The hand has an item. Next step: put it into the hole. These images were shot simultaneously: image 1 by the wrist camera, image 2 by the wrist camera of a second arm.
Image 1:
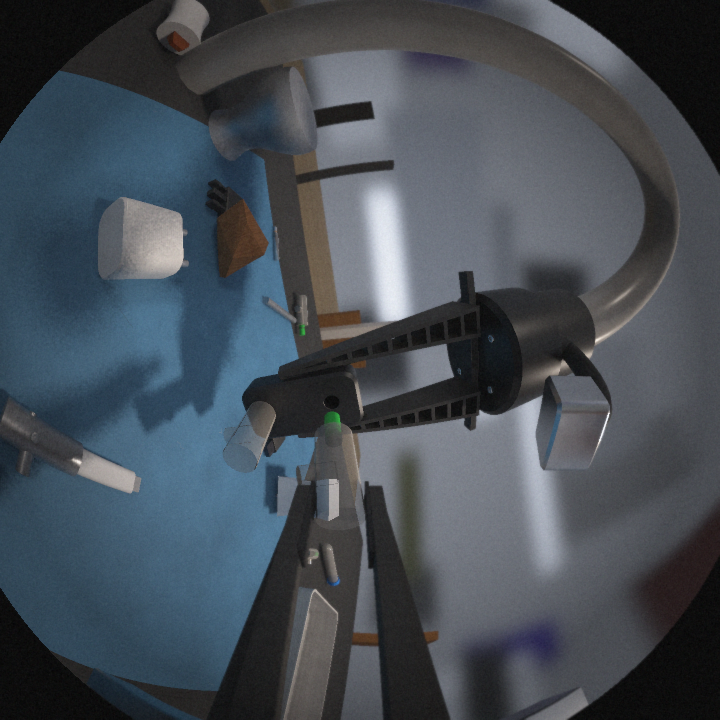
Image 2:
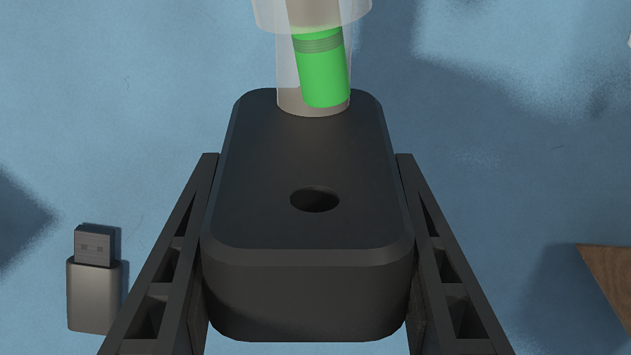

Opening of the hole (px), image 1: [331, 402]
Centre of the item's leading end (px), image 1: [331, 417]
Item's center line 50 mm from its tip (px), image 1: [340, 513]
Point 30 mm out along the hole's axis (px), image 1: [330, 434]
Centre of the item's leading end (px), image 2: [326, 97]
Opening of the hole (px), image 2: [314, 198]
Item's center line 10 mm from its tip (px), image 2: [316, 32]
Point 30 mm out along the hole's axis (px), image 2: [316, 17]
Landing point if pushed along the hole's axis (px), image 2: [324, 201]
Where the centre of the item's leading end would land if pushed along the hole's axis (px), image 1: [332, 399]

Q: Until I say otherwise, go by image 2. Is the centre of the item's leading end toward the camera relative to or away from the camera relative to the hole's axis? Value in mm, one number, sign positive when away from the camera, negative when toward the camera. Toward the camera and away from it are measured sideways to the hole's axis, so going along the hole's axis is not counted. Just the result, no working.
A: -0.8

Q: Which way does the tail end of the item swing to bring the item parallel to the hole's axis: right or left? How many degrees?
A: Right, 9°

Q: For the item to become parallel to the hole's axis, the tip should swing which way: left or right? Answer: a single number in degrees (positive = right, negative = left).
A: -9

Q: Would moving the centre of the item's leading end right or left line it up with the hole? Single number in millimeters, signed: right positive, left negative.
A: -1.7

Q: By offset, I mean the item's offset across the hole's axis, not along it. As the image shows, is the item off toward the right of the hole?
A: Yes

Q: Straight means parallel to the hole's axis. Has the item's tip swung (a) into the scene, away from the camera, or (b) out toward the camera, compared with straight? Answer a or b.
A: a

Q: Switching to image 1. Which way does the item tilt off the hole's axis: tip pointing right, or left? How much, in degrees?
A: Left, 4°

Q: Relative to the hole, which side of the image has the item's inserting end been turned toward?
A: Left
